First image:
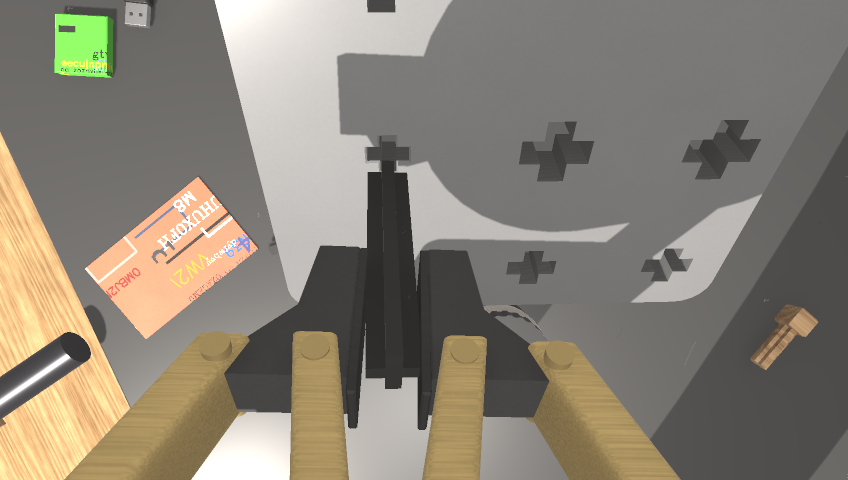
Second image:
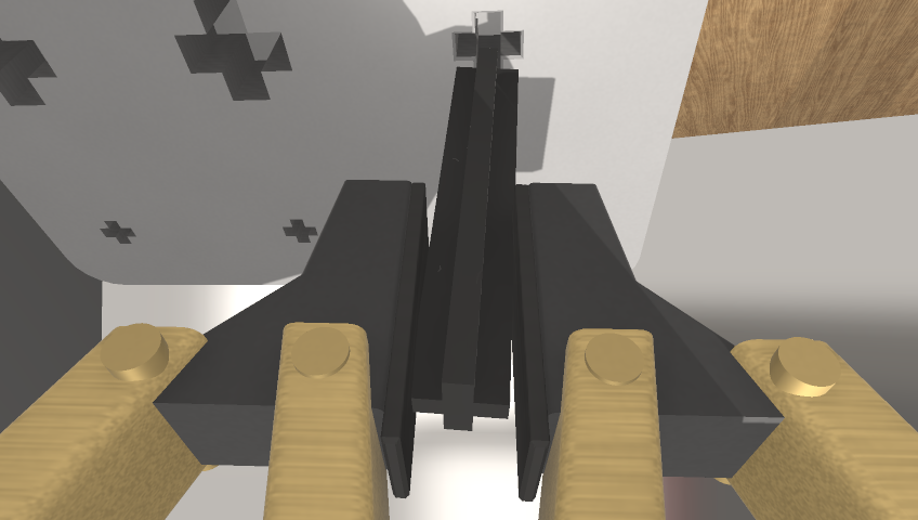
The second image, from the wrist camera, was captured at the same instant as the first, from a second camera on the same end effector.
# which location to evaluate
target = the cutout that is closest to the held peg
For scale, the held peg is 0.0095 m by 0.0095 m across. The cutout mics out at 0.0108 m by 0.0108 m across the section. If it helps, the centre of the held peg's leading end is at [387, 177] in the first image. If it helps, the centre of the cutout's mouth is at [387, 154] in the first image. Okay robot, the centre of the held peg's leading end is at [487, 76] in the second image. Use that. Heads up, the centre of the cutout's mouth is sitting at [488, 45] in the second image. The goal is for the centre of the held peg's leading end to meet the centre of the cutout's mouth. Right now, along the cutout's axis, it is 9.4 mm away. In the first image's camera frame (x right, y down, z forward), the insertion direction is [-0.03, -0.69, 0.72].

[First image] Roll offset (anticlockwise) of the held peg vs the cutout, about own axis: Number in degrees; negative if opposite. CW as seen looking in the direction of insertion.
-3

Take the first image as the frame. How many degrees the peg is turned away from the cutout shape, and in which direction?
3° clockwise

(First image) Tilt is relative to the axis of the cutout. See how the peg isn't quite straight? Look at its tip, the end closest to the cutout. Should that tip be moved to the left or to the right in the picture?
Right

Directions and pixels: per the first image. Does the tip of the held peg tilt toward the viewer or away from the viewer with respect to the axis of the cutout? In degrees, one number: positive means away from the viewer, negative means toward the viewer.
1

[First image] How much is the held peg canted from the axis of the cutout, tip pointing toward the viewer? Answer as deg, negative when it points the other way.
-1

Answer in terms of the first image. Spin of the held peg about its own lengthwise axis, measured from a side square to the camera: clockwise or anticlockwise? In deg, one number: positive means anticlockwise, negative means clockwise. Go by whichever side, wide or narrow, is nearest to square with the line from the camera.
-3

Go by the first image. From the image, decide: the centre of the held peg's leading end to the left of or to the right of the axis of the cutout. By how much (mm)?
0.0 mm
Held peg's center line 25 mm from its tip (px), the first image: [389, 247]
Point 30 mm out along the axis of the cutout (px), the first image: [385, 235]
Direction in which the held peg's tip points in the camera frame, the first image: [-0.07, -0.67, 0.73]
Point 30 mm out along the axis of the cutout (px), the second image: [485, 160]
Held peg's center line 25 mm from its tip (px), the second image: [477, 186]
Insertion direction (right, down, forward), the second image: [0.05, -0.75, 0.66]
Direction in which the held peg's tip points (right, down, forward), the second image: [0.08, -0.76, 0.64]
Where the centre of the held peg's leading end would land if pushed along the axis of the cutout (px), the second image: [487, 45]
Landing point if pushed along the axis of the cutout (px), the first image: [387, 154]

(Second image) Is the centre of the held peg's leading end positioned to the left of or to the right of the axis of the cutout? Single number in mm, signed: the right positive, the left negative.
0.0
